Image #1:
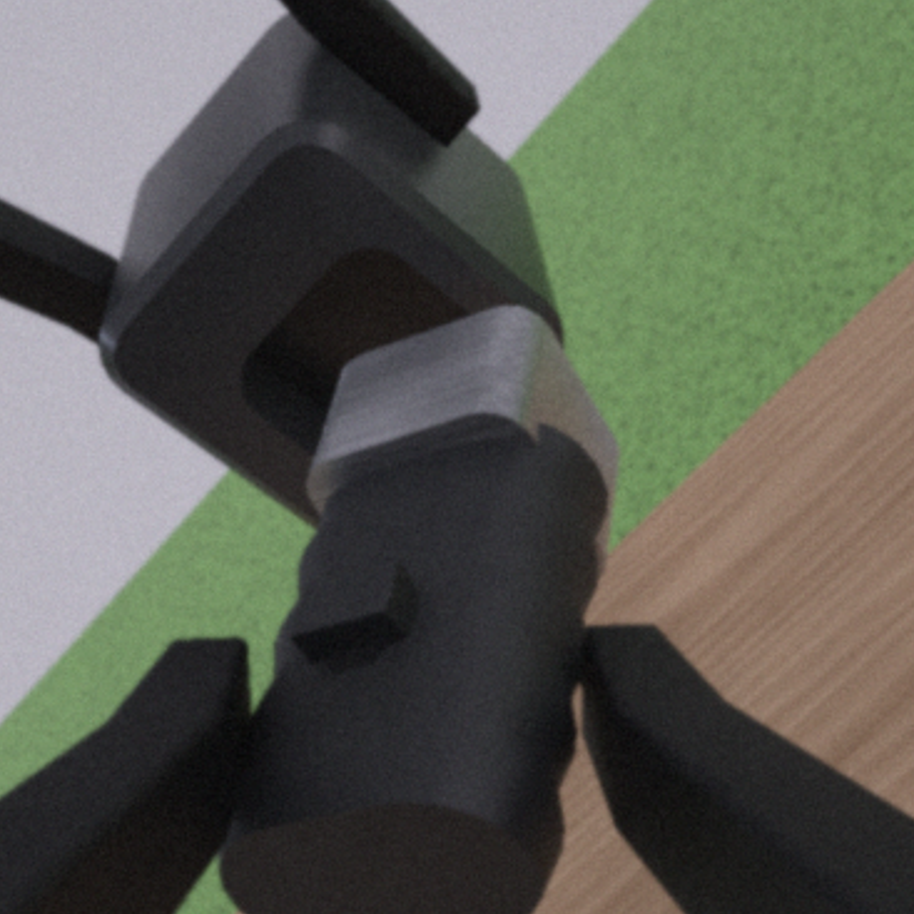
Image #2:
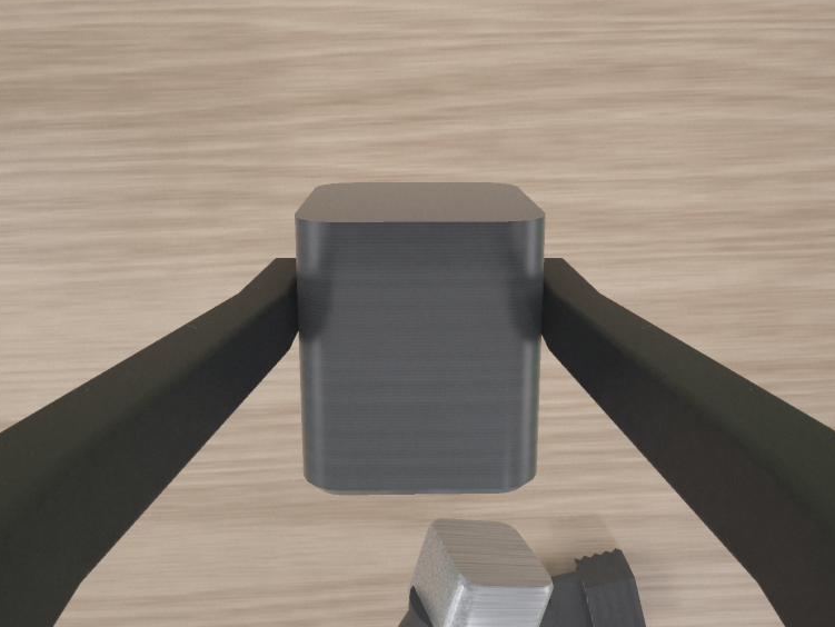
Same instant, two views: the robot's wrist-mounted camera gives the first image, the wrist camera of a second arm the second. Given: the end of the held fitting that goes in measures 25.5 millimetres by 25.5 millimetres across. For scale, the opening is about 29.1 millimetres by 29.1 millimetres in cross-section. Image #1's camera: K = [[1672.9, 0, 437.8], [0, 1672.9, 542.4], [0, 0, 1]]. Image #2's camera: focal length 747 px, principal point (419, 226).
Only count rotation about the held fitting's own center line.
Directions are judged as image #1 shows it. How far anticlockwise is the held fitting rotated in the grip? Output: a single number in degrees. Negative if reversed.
28
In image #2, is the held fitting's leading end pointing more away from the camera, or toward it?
Toward
